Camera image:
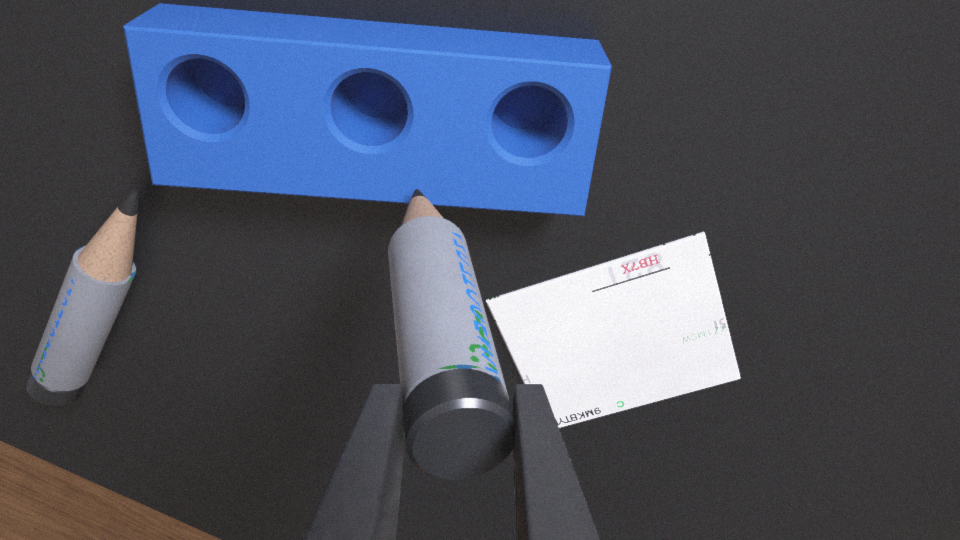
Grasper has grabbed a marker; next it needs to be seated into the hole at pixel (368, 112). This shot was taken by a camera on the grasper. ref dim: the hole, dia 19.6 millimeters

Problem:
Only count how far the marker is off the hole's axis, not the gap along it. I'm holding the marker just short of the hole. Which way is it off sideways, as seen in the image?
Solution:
Right.
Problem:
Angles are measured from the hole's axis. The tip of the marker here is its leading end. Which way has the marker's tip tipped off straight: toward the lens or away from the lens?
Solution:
Away from the lens, by 3°.
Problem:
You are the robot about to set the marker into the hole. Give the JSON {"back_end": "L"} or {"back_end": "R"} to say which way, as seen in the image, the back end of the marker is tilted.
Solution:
{"back_end": "R"}
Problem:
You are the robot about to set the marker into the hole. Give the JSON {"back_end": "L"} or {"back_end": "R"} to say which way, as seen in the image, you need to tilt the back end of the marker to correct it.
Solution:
{"back_end": "L"}
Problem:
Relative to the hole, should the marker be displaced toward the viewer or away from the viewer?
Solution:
Toward the viewer
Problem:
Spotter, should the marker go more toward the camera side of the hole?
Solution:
Yes
